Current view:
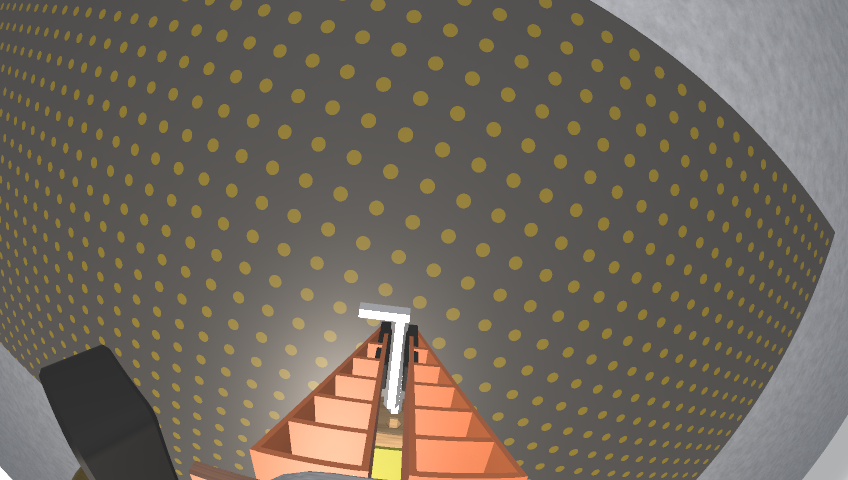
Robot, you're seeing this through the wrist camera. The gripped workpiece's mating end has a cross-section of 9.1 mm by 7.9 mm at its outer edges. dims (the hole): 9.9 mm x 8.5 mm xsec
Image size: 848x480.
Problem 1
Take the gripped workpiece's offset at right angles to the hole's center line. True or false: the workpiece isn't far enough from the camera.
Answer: True

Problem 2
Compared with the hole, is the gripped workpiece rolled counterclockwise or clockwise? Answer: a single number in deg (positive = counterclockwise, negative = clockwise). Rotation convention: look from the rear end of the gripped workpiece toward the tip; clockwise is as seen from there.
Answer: 0

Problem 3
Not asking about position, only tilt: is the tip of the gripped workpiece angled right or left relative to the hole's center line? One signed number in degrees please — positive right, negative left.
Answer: 0

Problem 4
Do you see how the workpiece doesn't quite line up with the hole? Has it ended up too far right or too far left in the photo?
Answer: It's ended up too far left.

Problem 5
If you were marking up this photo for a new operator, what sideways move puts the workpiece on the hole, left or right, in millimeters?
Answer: Right, 2.8 mm
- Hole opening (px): (393, 422)
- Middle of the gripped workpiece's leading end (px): (391, 405)
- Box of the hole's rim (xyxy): [386, 418, 400, 427]
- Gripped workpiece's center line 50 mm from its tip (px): (398, 335)
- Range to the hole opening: 24.3 cm
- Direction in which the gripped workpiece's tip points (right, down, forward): [-0.12, 0.96, 0.23]
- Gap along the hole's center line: 18.6 mm
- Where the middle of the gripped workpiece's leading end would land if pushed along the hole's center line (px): (388, 427)
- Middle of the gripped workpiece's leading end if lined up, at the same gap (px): (396, 401)
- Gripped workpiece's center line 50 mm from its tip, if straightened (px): (398, 335)
